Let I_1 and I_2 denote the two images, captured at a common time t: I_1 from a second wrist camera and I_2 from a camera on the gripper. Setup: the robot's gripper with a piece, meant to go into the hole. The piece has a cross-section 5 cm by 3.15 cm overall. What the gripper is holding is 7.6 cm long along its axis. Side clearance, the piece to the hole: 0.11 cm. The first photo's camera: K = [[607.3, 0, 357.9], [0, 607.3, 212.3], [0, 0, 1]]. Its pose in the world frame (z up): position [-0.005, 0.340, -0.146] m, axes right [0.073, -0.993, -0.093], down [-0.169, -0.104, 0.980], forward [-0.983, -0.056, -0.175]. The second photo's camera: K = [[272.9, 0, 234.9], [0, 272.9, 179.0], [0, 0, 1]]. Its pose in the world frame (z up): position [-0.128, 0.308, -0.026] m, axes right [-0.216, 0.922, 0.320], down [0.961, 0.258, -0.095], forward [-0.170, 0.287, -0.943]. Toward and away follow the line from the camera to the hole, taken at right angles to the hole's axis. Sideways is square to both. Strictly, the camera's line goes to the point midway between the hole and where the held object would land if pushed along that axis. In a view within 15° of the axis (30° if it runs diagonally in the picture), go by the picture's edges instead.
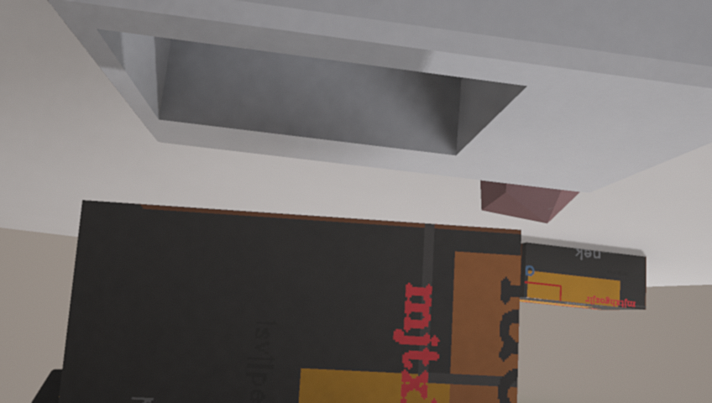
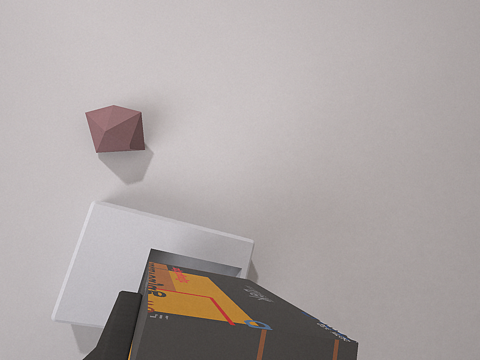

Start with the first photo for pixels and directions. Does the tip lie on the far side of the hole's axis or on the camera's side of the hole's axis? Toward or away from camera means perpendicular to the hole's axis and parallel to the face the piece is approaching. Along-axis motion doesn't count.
camera's side

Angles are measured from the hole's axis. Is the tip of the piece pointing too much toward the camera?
Yes

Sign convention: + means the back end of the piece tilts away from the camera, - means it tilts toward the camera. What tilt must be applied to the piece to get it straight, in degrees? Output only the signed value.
-3

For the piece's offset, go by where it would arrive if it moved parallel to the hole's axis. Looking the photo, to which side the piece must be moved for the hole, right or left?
Left

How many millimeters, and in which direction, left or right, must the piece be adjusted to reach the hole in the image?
1.1 mm, left

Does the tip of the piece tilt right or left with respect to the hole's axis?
left

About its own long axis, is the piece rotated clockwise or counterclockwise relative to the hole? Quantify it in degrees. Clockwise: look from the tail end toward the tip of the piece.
1° counterclockwise
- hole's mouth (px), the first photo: (313, 105)
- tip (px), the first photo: (307, 228)
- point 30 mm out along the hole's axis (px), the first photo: (291, 310)
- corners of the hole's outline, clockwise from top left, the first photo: (96, 28), (527, 85), (456, 155), (158, 119)
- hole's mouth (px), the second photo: (190, 290)
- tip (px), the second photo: (193, 305)
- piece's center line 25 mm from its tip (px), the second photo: (203, 323)
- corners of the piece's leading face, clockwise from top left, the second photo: (149, 260), (249, 279), (236, 347), (128, 334)
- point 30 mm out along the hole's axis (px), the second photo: (201, 310)
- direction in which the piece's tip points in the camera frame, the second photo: [-0.29, 0.15, 0.94]
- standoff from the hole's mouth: 18.6 mm
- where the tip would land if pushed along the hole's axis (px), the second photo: (187, 293)
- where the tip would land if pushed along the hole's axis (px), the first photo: (321, 102)
